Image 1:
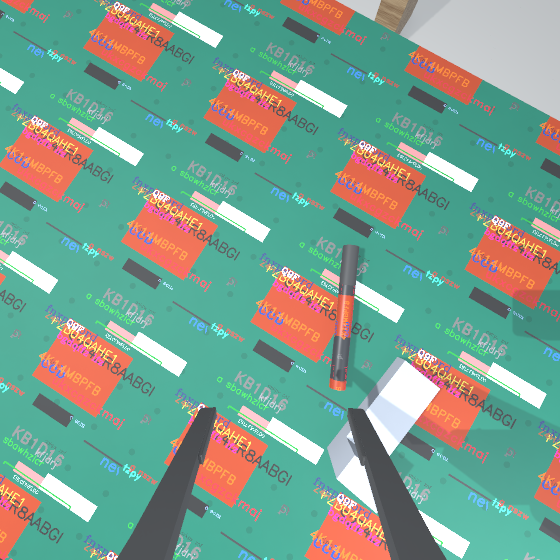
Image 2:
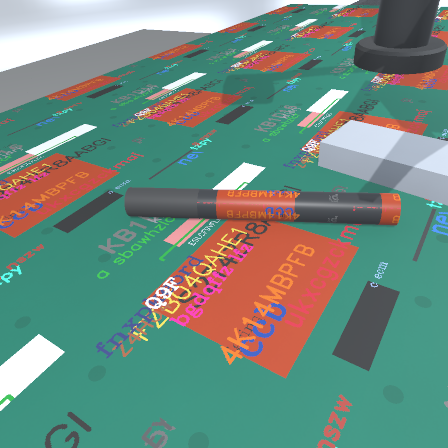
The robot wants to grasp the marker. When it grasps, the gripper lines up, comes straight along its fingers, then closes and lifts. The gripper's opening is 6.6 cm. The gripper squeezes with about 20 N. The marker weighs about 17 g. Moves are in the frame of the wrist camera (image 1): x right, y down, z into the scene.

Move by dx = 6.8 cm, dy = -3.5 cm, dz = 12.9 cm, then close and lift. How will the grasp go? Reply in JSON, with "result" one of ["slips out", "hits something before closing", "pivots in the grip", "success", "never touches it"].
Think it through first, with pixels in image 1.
Open fingertips: (315, 310) and (381, 310)
Their height above the table: 0.7 cm
Way in: clear.
The fingers overlap it by 1.1 cm from their tips.
Width at the pads: 1.6 cm
Once gripped, the pads press on it about 5° from head-on.
Weight: about 17 g
Center of mass: (344, 315)
The pads can hold that.
Answer: {"result": "success"}
